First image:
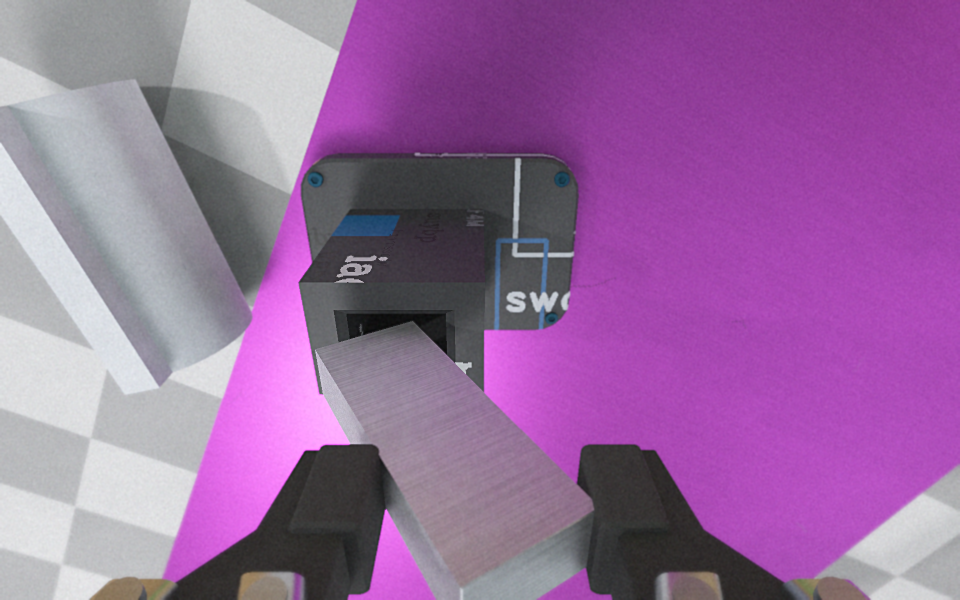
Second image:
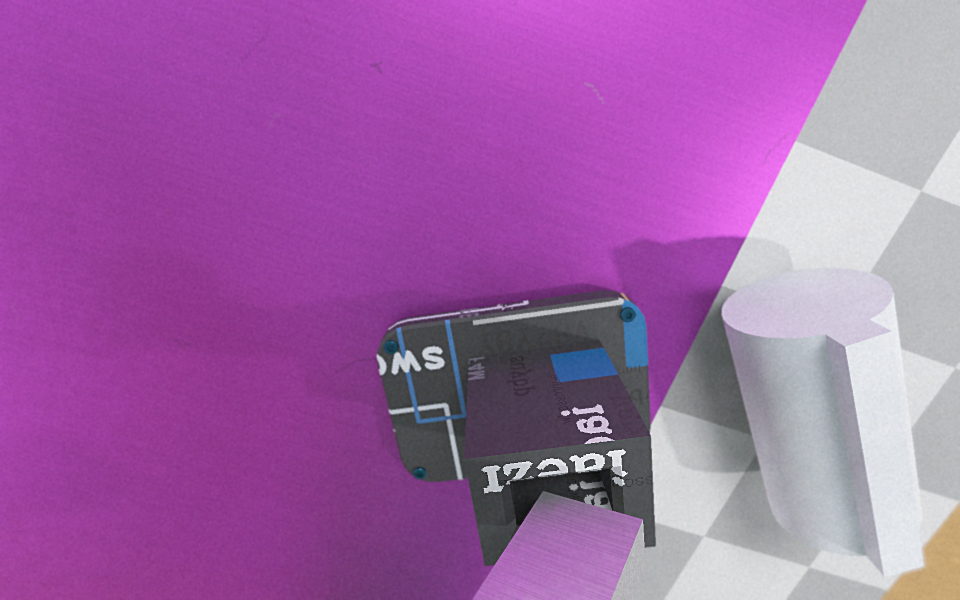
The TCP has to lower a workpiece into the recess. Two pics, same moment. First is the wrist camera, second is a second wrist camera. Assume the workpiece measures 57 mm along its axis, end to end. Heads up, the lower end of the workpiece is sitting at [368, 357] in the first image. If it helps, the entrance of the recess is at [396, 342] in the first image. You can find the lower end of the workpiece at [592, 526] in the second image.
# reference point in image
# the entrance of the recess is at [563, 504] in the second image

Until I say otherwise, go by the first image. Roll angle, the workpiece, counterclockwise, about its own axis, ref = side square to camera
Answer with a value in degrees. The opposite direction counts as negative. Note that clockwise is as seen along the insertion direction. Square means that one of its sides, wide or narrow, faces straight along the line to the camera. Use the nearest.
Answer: -24
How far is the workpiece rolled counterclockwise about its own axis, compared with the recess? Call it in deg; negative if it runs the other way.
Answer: 0
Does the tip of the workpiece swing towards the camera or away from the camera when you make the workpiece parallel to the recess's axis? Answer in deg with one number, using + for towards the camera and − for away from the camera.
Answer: +12
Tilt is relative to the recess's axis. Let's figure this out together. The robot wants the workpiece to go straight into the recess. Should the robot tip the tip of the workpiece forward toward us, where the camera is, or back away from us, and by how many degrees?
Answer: Forward toward us, 12 degrees.
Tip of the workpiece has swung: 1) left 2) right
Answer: 1
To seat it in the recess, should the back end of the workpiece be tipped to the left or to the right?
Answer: left
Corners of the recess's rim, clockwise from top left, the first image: [344, 317], [445, 317], [446, 365], [350, 365]
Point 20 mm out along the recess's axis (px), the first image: [381, 400]
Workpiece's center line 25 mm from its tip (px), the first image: [421, 427]
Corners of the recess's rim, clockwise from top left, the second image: [509, 487], [612, 474], [615, 521], [517, 532]
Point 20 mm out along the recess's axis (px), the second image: [580, 583]
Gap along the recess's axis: 6.6 mm
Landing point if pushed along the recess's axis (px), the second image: [586, 503]
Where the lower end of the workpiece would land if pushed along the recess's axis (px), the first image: [374, 340]
